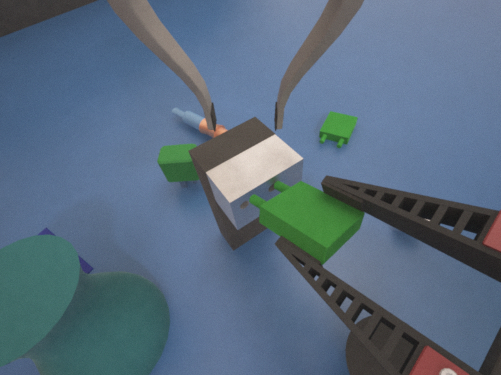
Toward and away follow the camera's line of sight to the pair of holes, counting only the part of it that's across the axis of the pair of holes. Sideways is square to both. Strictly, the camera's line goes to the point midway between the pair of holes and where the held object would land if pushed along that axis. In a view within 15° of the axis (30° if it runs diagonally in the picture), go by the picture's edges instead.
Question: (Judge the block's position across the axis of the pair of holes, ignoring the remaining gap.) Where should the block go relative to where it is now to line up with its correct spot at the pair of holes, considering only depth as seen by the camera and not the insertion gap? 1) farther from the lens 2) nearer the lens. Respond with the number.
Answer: 1

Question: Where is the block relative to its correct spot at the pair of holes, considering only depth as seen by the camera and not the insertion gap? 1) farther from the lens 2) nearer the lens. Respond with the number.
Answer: 2

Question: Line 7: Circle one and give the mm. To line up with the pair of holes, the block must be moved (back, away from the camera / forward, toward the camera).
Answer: Back, away from the camera, 3.8 mm

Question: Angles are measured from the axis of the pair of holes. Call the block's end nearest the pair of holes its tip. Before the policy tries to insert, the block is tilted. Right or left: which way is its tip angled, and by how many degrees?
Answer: Left, 14.3 degrees

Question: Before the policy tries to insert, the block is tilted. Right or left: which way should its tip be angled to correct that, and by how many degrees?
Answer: Right, 14.3 degrees

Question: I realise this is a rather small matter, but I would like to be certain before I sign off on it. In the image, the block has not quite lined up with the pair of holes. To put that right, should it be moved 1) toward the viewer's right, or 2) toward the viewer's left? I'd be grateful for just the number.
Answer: 2

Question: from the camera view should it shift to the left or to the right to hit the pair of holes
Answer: to the left

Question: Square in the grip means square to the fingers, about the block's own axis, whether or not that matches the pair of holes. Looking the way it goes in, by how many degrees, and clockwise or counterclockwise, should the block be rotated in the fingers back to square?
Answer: It should be rotated 31.1° counterclockwise back to square.

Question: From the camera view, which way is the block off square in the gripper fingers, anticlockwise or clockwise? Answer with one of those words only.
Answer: clockwise

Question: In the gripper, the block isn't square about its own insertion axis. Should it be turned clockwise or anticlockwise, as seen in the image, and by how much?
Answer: anticlockwise, 31.1°

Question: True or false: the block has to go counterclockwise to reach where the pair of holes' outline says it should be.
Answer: True.

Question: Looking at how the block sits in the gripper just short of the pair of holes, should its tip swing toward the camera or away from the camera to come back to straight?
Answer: Its tip should swing 3.5° toward the camera.

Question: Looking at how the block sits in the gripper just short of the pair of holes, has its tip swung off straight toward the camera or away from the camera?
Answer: Its tip has swung 3.5° away from the camera.

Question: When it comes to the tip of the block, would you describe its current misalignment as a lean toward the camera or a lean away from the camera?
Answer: Away
